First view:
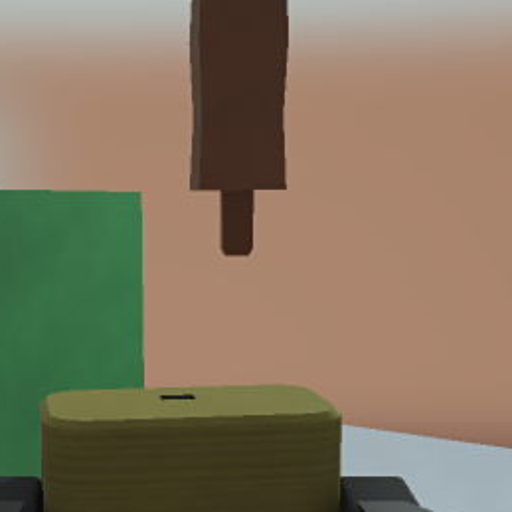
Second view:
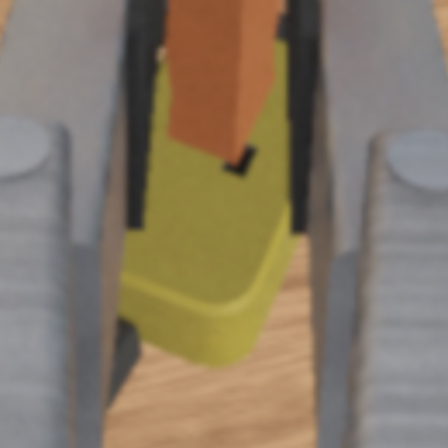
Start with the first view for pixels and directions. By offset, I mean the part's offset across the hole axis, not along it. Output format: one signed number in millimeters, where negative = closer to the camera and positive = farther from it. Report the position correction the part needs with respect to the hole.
-1.5
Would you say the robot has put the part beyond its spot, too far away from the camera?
Yes
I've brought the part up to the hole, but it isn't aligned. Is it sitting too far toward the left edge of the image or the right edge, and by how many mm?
The right edge, 7.0 mm
